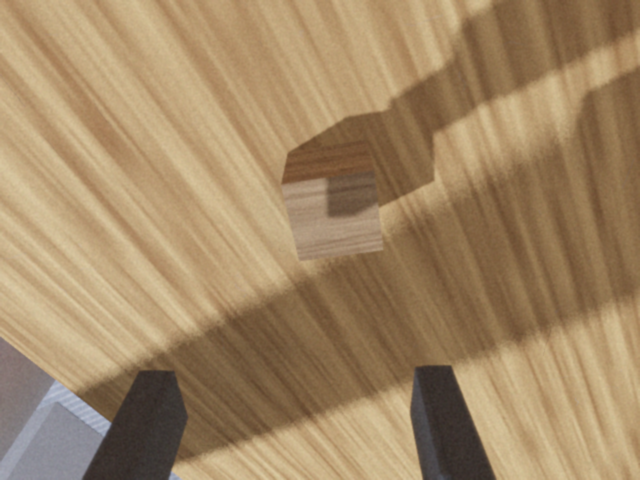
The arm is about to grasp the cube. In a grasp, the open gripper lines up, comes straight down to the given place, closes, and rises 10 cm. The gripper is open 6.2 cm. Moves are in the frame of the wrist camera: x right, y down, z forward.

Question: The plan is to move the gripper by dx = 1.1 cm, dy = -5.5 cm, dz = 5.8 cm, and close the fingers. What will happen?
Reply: It's held firmly, and lifts cleanly.

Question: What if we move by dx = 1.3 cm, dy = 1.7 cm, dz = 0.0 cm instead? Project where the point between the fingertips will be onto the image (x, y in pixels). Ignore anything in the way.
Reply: (344, 455)

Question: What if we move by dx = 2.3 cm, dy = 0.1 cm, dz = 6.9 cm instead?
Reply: (358, 338)

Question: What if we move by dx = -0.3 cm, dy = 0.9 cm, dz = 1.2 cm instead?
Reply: (288, 409)

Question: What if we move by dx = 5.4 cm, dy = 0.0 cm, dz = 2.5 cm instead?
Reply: (463, 365)

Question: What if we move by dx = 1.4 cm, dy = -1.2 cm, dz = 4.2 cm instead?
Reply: (341, 318)

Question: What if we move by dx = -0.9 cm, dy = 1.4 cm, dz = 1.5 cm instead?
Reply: (270, 418)

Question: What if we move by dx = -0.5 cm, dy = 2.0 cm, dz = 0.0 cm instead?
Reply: (276, 466)
